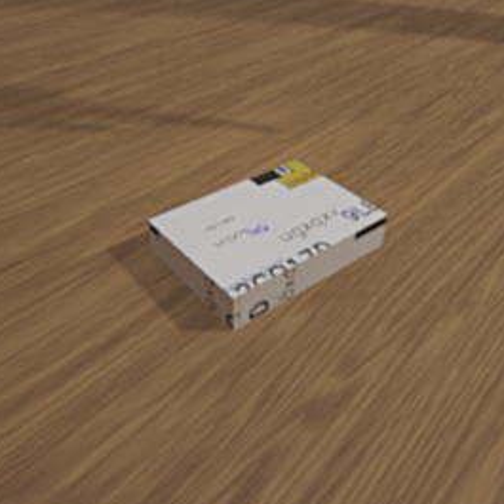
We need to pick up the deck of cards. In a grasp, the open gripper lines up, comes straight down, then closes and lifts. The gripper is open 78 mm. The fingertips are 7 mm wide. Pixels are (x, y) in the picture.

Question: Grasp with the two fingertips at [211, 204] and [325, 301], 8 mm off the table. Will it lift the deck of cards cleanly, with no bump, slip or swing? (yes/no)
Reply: yes
